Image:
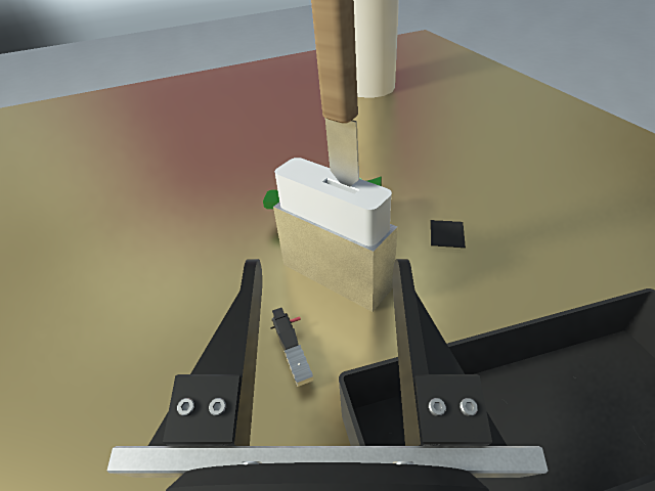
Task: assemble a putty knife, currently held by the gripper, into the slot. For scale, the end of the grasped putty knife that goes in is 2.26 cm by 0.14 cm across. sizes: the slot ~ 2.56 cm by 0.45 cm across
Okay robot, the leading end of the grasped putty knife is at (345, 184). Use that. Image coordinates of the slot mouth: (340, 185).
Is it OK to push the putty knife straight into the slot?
No. Shift the putty knife 3.2 mm to the left. Then push it straight in.
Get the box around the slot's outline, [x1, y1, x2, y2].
[323, 178, 358, 193]
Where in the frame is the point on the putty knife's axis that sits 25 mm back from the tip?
(342, 151)
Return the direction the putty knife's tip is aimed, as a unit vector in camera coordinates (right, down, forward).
[0.09, 0.72, 0.68]
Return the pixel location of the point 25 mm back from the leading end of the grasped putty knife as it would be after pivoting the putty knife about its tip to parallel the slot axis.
(343, 151)
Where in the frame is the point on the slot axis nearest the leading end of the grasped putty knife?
(340, 185)
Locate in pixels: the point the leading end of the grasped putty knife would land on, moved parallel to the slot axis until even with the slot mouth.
(345, 185)
